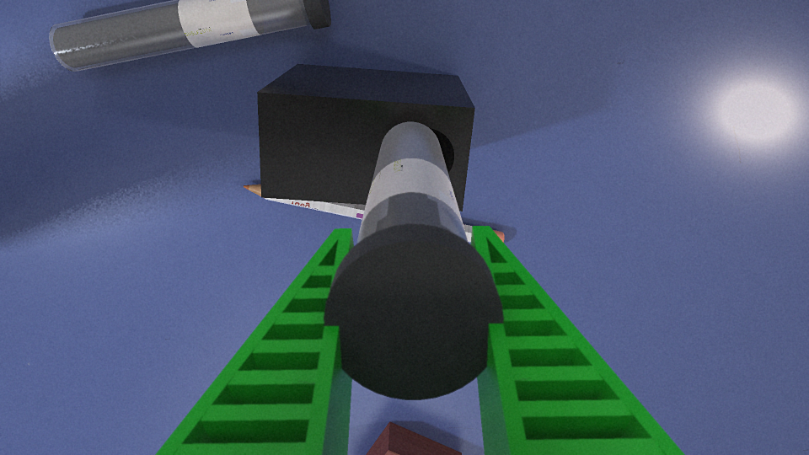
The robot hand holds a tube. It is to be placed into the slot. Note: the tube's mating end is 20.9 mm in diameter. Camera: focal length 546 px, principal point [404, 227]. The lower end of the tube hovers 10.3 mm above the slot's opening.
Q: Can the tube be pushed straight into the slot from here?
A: Not yet. Tilt the tube's rear end 5° farther from the camera, pivoting on its tip. Move the tube 5.1 mm right and 5.3 mm farther from the camera. Then slide it straight in.

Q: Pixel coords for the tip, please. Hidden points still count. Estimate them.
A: [410, 151]

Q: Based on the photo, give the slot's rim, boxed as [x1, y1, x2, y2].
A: [395, 128, 454, 184]

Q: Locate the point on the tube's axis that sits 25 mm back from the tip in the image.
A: [410, 167]

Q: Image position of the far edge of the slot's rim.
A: [426, 184]

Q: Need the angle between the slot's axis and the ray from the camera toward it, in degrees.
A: 17

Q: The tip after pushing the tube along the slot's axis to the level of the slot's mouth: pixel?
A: [410, 143]

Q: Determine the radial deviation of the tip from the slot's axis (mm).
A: 7.4
